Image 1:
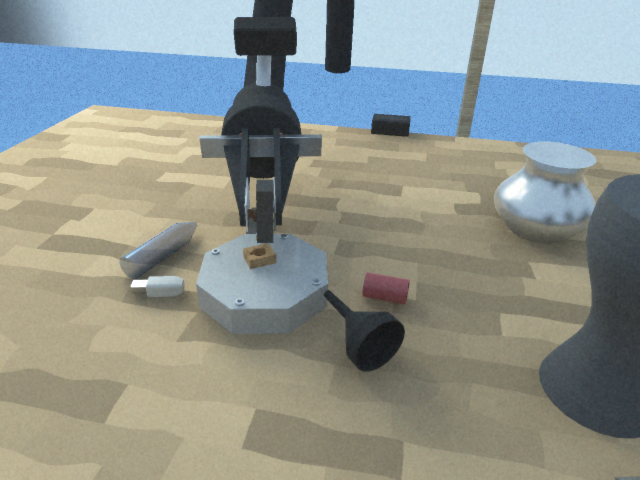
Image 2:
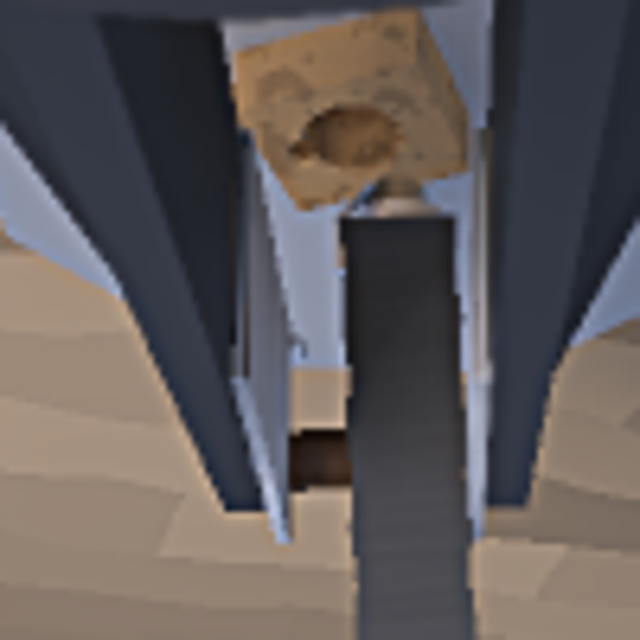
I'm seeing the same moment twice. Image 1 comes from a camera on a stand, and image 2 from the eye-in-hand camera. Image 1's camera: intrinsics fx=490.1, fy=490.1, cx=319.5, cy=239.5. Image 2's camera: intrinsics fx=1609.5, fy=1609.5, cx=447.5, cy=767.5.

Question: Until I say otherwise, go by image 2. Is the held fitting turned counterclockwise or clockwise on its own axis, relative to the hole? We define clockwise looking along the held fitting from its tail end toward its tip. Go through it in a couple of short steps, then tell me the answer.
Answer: Across its tip, its midline runs from (373, 184) to (418, 182)
Matched to the hole, that would run from (375, 187) to (417, 179)
So it's rolled about 19° clockwise
Answer: clockwise
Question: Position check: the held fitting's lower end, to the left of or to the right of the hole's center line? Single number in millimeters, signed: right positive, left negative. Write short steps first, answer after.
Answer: Tip at (396, 183), hole at (354, 142)
Gap along the axis ≈ 6.8 mm
Pushed straight in, it lands at (396, 131)
Its miss has a component of 42.2 px right
Scale that way ≈ 9.14 px/mm
Offset = 42.2 / 9.14 = 4.6 mm
Answer: 4.6
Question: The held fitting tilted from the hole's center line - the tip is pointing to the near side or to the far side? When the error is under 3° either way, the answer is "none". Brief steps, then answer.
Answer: If it were straight, the held fitting would be seen about 51° from end-on
It's seen about 64° from end-on
Its tail end leans 64 - 51 = 13° to the far side, so its tip points to the near side
Answer: near side
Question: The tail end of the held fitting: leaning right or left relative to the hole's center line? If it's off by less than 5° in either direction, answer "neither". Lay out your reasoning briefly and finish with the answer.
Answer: Tip at (396, 183)
30 mm back along its center line: (408, 454)
If it were straight, that would be at (394, 428)
The difference has a component of 15.5 px right
At about 9.64 px/mm, that's 15.5 / 9.64 = 1.6 mm
Its tail end leans asin(1.6 / 30) = 3° that way, so its tip points left
Answer: neither
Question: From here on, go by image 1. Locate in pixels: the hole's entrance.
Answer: (259, 251)
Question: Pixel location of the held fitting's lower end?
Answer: (265, 242)
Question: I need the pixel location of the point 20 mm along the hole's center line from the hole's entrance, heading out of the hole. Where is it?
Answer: (258, 229)
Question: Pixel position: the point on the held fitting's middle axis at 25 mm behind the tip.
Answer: (265, 218)
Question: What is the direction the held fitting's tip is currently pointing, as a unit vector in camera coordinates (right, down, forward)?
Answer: [-0.08, 0.70, 0.71]
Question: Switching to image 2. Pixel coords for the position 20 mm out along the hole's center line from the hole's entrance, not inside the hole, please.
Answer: (351, 297)
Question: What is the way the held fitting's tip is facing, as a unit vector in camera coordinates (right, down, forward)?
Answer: [-0.05, -0.99, 0.11]
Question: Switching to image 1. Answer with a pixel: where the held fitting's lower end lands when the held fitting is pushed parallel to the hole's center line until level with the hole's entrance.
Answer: (265, 250)
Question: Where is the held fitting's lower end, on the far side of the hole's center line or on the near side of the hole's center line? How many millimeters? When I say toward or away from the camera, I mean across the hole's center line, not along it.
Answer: far side, 1.5 mm
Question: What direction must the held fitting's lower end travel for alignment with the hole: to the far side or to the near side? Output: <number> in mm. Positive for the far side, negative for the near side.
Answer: -1.5
